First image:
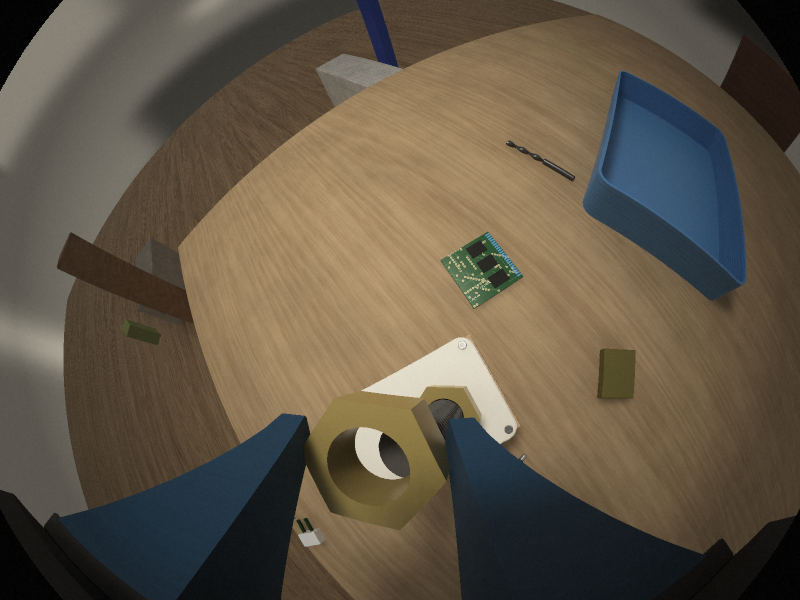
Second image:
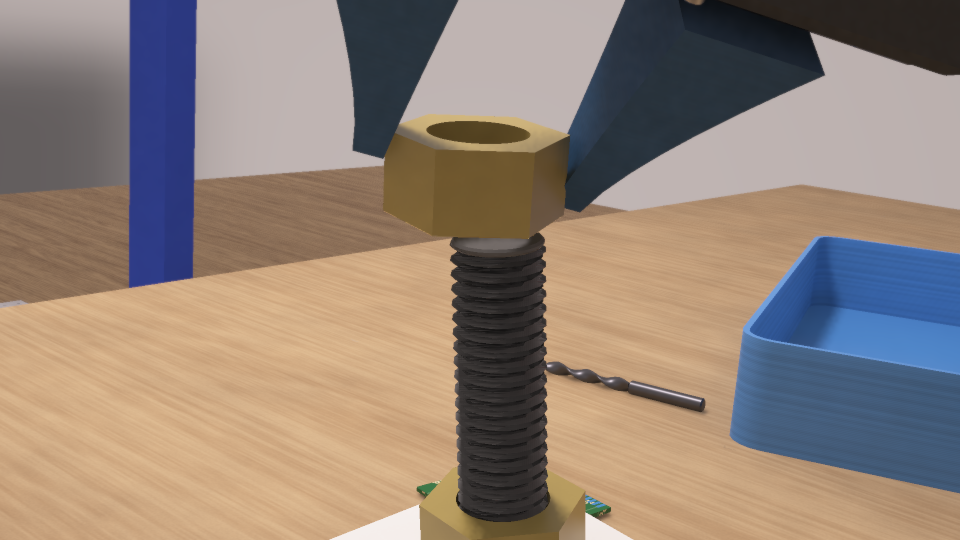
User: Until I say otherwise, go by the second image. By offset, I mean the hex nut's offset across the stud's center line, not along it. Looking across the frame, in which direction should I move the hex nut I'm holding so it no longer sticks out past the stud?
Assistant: To the right.

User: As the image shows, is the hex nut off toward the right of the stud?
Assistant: No

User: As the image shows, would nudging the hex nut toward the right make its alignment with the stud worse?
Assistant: No

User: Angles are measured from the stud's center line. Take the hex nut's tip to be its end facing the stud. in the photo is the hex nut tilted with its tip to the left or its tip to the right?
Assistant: left

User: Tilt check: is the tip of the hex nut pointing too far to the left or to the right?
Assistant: left

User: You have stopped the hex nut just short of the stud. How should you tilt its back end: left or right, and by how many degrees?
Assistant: Left, 4.3°

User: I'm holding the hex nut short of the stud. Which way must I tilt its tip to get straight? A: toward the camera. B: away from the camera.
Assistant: A

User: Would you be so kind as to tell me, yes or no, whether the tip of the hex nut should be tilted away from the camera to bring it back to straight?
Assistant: No

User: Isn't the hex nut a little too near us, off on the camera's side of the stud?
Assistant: No

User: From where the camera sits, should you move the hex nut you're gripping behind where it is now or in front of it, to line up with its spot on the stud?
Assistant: In front
